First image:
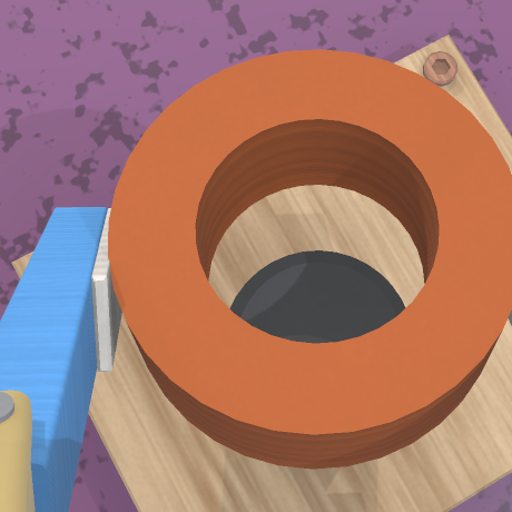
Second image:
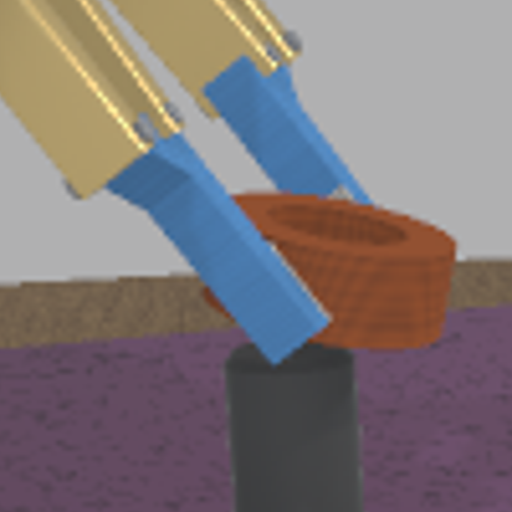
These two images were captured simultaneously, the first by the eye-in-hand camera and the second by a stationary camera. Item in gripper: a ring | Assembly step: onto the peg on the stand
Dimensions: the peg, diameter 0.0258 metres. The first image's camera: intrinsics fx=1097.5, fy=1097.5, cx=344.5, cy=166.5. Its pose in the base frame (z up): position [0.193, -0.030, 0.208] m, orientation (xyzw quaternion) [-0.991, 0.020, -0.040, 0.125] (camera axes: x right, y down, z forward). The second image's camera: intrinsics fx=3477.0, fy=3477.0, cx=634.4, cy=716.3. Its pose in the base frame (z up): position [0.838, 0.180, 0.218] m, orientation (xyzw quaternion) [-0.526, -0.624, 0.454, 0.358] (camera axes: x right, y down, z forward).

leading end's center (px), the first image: (316, 282)
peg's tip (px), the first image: (319, 344)
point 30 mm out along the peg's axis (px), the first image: (334, 318)
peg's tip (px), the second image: (288, 349)
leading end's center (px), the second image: (323, 314)
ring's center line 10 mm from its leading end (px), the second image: (331, 264)
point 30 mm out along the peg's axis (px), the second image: (278, 196)
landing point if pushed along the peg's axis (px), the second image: (325, 349)
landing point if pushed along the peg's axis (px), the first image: (314, 289)
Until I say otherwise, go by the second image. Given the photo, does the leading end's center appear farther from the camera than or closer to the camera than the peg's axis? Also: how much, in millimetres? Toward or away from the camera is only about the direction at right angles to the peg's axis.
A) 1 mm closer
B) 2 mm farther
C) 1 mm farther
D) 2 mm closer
D
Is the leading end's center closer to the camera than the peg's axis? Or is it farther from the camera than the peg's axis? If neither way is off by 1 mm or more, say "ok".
closer
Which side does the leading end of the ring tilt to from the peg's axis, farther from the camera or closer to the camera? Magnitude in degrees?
2° farther
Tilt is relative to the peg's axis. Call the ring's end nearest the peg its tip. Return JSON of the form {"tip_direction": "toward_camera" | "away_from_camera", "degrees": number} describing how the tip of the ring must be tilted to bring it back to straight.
{"tip_direction": "toward_camera", "degrees": 2}
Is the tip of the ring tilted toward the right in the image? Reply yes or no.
no
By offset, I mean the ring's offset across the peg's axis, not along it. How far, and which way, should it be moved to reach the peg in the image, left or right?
7 mm left
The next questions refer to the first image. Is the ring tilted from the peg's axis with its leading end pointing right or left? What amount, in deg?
3° right
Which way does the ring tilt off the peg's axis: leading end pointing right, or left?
right
